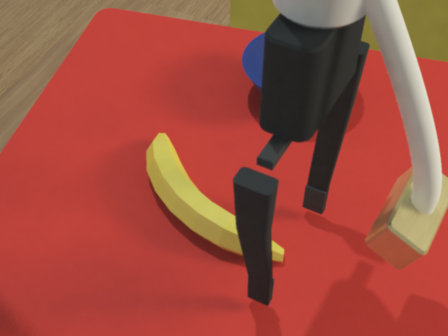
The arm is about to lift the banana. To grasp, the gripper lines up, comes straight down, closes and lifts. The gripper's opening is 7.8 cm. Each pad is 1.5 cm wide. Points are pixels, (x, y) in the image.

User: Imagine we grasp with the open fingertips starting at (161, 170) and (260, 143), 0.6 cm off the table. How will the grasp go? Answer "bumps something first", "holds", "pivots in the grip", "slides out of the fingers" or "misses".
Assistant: bumps something first
